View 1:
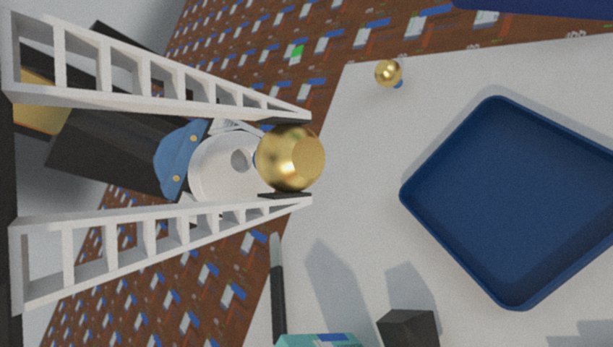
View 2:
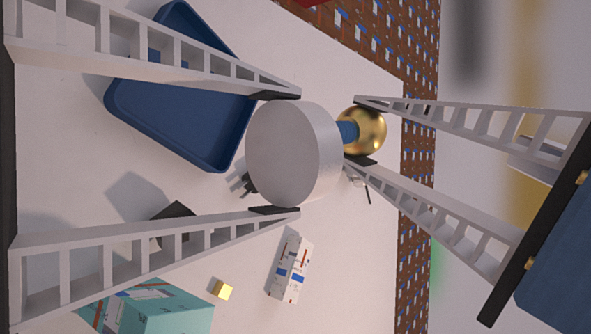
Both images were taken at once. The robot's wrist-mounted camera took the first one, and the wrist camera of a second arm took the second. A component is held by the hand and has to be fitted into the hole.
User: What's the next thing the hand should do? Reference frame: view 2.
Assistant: It's lined up and straight, so push it straight in.
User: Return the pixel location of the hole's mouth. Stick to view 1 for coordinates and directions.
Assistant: (242, 160)
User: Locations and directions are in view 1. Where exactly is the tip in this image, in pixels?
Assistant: (263, 159)
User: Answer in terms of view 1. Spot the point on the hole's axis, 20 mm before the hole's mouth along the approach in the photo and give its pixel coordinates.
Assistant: (261, 159)
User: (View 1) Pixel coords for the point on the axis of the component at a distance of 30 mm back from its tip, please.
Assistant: (301, 158)
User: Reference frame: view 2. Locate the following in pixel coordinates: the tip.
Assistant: (335, 133)
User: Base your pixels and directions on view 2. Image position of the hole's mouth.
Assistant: (305, 135)
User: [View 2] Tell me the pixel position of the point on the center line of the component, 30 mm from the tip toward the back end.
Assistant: (367, 130)
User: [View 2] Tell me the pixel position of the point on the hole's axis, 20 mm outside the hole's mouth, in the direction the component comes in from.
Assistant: (333, 133)
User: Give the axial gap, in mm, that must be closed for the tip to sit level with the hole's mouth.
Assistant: 21.9 mm
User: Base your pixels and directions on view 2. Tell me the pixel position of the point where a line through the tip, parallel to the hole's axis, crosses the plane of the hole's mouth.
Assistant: (305, 135)
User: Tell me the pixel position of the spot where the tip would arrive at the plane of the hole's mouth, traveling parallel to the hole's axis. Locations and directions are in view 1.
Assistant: (242, 160)
